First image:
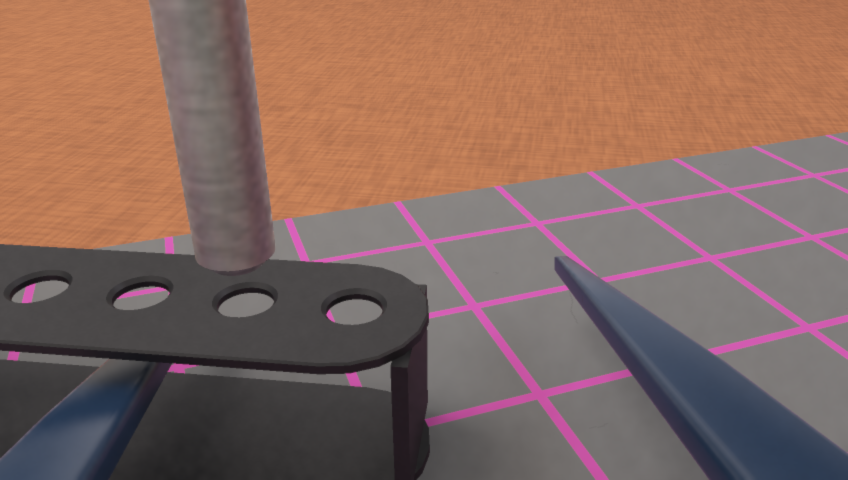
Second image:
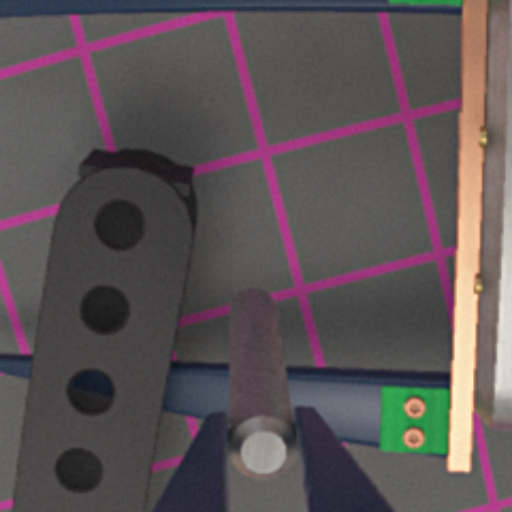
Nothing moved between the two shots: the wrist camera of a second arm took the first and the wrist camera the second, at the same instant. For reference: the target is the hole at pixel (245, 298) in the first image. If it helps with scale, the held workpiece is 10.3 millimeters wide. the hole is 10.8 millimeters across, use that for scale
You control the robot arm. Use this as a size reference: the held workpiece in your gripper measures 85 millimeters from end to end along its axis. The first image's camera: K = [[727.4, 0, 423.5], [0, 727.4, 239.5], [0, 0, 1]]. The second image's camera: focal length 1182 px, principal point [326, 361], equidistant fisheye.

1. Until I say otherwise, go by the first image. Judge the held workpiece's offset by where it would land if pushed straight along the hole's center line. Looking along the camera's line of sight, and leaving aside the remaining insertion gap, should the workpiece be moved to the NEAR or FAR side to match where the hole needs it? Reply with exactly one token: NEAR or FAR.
FAR
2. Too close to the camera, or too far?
Too close.
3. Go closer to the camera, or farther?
Farther.
